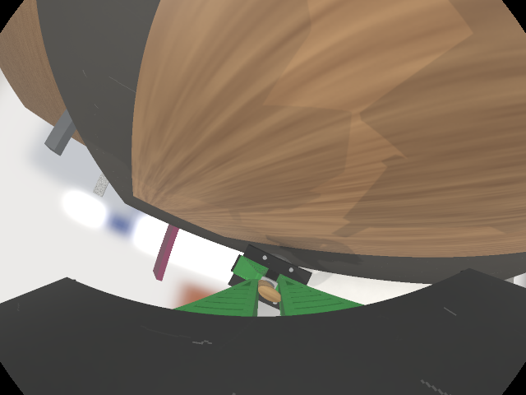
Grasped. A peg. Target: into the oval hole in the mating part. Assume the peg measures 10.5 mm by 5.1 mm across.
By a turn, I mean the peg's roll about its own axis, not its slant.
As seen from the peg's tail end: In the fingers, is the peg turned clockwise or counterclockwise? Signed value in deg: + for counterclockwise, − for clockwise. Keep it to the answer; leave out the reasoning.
-31.7
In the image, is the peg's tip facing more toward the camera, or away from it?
away
